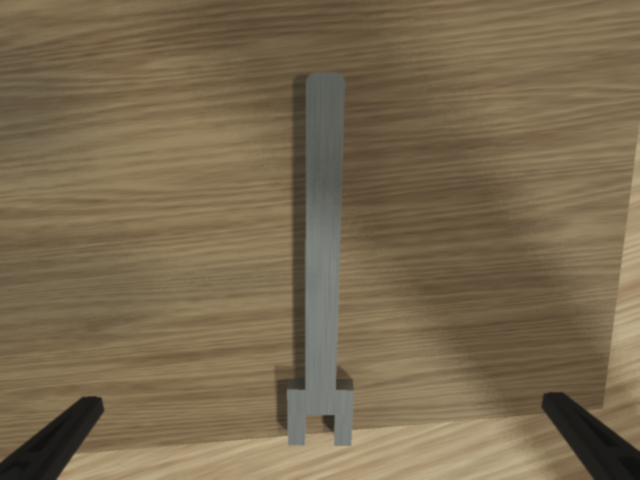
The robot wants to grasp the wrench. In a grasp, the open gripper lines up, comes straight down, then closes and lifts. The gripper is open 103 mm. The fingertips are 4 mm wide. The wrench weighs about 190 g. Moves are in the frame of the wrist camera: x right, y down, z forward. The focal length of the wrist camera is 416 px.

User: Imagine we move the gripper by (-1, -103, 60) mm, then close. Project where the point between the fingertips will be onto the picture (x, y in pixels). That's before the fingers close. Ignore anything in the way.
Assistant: (318, 68)

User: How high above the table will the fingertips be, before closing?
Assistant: 4 mm

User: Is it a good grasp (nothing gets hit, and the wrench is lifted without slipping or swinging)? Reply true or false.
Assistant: false
